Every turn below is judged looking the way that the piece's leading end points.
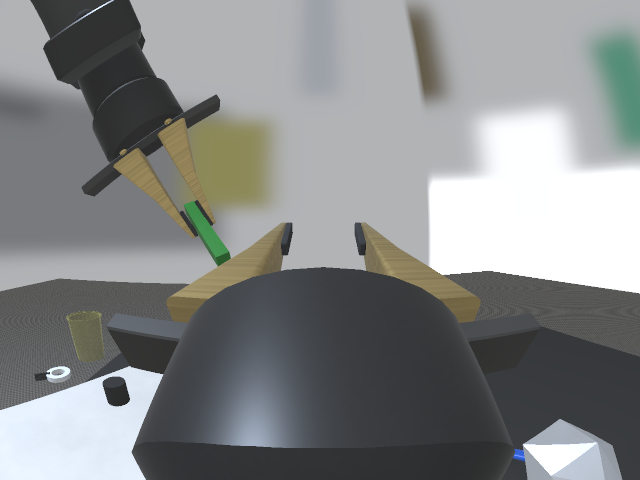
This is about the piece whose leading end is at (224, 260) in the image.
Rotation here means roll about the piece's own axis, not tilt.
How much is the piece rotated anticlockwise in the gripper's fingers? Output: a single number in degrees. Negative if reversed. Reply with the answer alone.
18
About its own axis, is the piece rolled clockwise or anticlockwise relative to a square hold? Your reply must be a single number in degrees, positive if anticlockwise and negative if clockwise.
18
